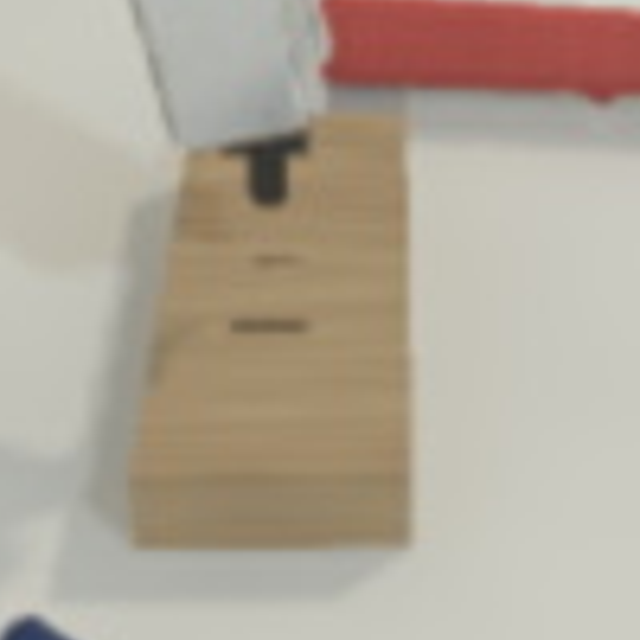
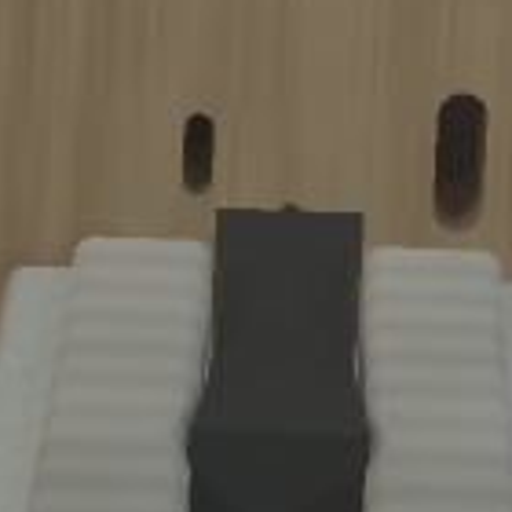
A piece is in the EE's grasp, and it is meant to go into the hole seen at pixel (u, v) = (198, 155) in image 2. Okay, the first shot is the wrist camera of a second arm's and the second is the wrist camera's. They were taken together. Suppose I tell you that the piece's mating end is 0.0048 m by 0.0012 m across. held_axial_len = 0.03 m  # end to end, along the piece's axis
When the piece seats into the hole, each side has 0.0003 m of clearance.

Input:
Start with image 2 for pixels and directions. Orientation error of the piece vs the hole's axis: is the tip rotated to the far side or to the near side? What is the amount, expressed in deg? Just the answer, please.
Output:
0°
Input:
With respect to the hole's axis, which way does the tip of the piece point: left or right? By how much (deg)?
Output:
0°
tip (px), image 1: (269, 206)
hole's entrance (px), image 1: (274, 260)
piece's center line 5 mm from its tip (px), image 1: (267, 166)
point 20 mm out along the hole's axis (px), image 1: (267, 103)
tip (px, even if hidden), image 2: (289, 229)
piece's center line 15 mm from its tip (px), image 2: (282, 362)
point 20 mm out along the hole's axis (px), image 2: (174, 312)
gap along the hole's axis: 9.9 mm
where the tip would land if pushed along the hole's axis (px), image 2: (292, 157)
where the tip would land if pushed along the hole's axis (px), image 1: (272, 283)
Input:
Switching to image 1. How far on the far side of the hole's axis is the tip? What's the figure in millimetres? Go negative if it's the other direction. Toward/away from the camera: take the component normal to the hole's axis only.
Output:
-6.0
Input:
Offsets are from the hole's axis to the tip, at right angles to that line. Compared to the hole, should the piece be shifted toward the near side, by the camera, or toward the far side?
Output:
Toward the far side, 6.0 mm.
